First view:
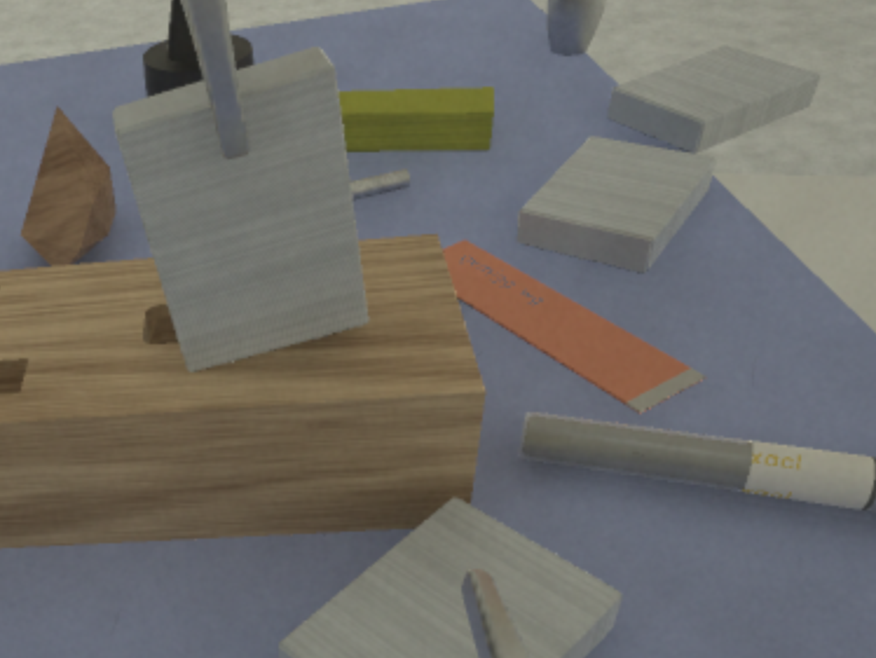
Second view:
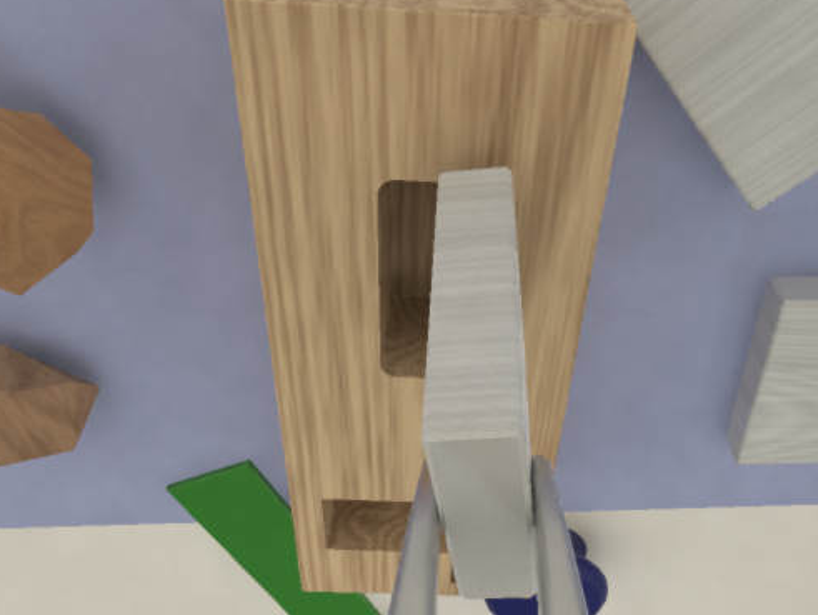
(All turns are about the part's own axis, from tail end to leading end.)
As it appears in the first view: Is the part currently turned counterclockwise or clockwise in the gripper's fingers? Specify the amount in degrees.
Counterclockwise, 5°

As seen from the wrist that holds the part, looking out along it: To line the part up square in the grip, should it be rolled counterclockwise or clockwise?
Clockwise
